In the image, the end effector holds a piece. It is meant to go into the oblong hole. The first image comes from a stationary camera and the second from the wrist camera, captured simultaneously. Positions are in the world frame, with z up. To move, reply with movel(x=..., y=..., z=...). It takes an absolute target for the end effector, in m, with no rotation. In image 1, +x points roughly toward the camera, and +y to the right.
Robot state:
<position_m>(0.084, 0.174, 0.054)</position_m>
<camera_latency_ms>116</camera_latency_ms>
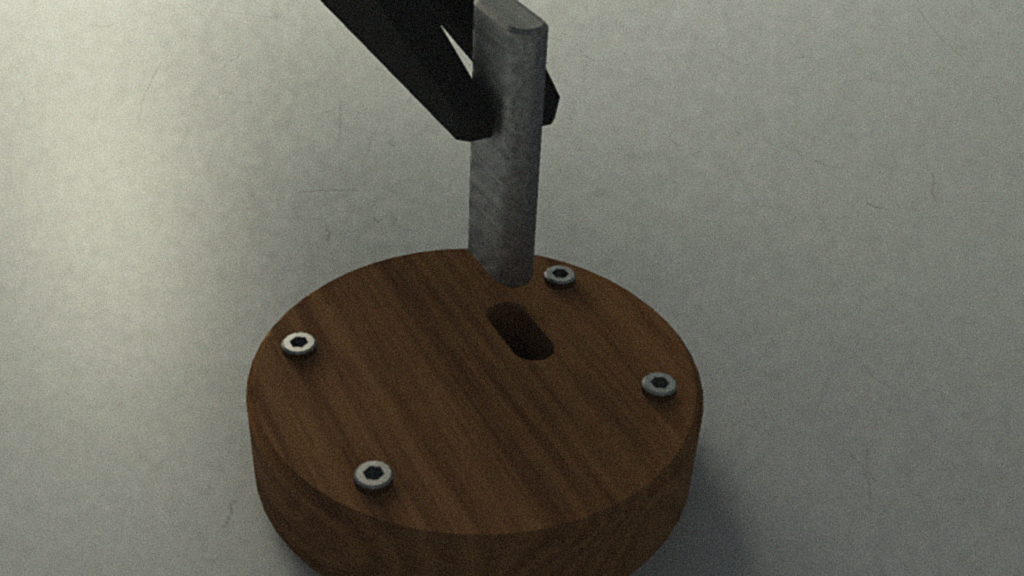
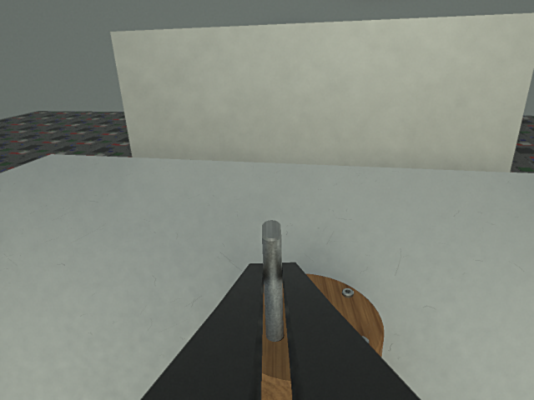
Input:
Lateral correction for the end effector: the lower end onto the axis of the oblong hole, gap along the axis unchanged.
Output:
movel(x=0.093, y=0.177, z=0.054)
